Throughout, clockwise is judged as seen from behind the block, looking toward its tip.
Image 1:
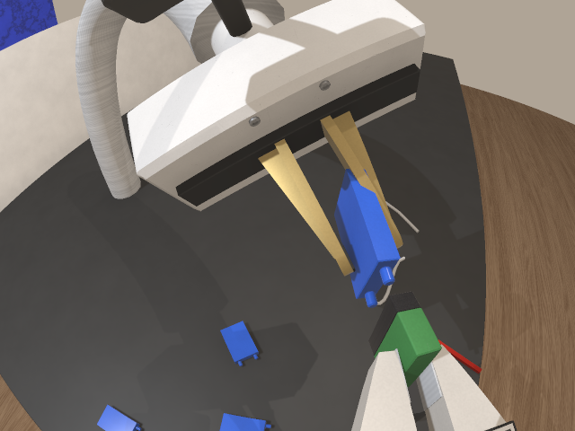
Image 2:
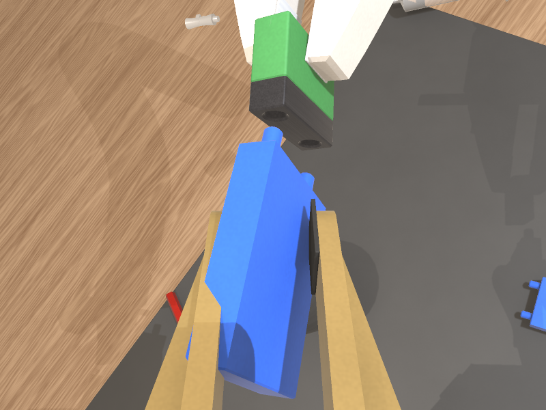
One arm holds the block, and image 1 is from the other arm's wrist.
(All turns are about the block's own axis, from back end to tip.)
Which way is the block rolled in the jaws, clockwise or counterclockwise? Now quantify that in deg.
24.9° counterclockwise

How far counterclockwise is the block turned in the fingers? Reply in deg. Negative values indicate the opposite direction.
24.9
